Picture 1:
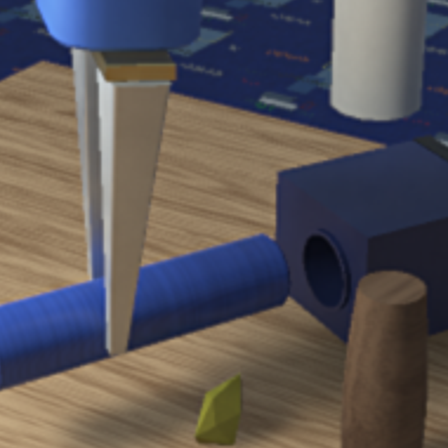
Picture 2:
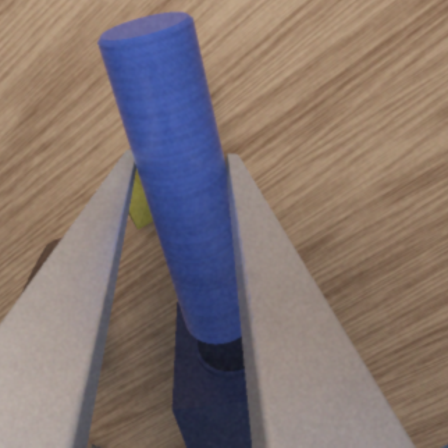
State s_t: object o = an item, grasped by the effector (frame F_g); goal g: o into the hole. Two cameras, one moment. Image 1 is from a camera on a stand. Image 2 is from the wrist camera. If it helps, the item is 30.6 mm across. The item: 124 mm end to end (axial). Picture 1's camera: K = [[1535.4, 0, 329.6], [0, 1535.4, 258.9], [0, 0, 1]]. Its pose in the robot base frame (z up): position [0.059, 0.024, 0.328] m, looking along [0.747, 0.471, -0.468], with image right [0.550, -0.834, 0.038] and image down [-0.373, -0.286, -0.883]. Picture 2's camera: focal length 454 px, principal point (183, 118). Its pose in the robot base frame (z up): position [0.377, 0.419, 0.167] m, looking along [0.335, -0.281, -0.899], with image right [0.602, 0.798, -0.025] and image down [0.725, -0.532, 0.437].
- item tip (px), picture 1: (272, 269)
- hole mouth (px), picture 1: (323, 271)
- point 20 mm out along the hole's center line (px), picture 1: (281, 282)
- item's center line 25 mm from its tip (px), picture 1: (218, 285)
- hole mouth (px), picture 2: (231, 338)
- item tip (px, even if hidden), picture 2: (221, 314)
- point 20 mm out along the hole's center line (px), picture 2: (223, 307)
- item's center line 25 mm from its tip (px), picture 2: (209, 268)
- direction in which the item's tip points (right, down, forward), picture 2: [0.22, 0.89, 0.40]
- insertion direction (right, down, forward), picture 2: [0.22, 0.88, 0.42]
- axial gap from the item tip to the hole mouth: 24.6 mm
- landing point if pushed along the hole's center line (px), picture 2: (231, 353)
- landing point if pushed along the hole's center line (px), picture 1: (324, 256)
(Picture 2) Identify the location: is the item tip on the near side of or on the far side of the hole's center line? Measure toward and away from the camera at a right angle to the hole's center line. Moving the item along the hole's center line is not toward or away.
near side
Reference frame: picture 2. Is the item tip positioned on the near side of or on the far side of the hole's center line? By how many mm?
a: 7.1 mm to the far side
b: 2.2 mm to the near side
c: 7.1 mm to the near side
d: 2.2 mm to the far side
c
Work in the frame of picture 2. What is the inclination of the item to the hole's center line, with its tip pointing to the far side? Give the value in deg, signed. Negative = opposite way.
-1
